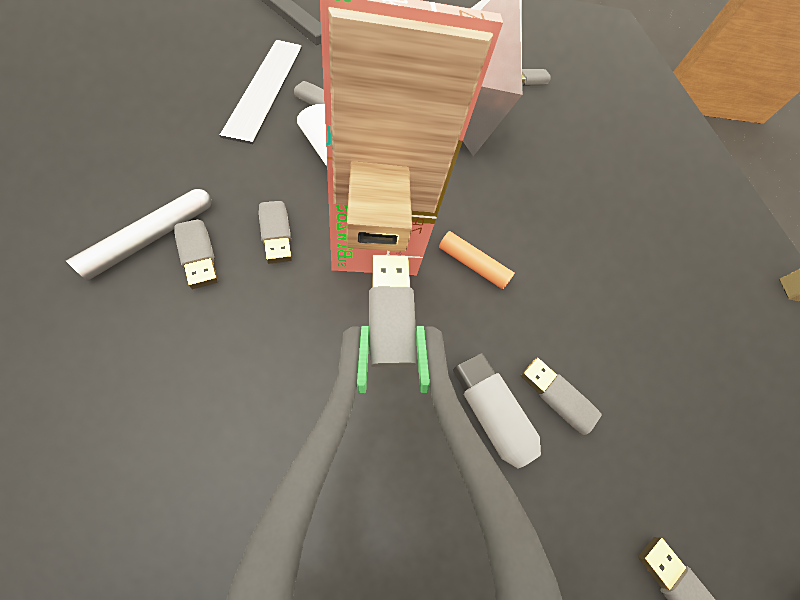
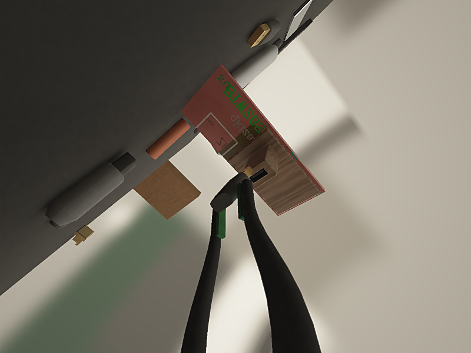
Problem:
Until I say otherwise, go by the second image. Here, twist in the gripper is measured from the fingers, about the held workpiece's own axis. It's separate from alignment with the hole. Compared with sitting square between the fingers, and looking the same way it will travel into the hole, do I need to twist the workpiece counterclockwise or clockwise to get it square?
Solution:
counterclockwise
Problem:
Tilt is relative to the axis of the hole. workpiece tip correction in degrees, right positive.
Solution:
-8
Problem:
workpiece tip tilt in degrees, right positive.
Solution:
8
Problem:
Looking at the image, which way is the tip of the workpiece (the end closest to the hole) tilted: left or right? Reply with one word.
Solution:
right
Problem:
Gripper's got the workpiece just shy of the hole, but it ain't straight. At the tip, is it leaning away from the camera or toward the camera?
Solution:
Away
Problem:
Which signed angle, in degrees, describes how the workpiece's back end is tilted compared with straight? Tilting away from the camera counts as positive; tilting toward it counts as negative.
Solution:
-2°
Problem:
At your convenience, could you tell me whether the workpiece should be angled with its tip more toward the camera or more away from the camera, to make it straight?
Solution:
Toward
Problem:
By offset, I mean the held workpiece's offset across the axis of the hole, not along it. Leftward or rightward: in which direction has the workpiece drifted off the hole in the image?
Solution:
Leftward
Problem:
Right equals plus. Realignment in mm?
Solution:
8.5 mm
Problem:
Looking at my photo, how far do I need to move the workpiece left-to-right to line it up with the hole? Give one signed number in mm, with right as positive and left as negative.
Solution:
+8.5 mm
